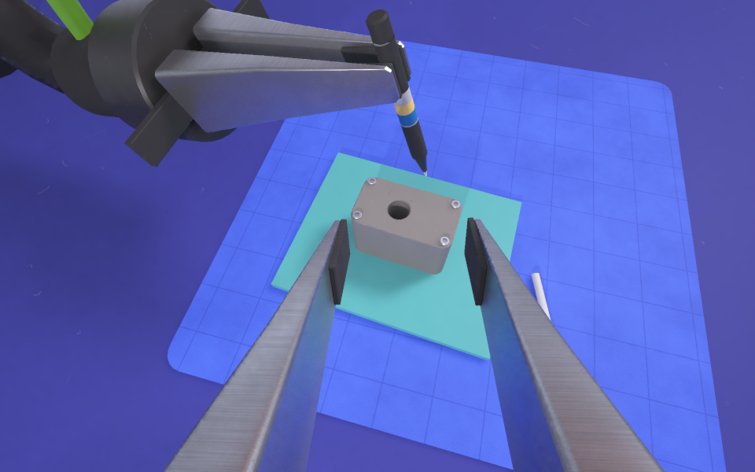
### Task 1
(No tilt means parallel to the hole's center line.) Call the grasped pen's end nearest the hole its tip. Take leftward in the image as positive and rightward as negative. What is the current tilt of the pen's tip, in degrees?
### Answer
-17°

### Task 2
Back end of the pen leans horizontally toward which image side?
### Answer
Left

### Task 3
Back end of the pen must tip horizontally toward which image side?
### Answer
Right

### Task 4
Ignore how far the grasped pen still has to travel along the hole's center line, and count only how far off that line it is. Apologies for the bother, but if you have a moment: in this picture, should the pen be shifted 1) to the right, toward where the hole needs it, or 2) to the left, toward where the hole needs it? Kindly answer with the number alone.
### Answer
2

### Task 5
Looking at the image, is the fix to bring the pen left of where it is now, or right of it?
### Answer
The fix is to bring it left.

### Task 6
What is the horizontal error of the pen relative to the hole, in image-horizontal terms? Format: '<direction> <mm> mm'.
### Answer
right 15.4 mm

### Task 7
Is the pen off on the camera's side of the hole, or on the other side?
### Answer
the camera's side

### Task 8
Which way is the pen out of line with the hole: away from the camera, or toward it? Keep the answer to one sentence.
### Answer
It is out of line toward the camera.
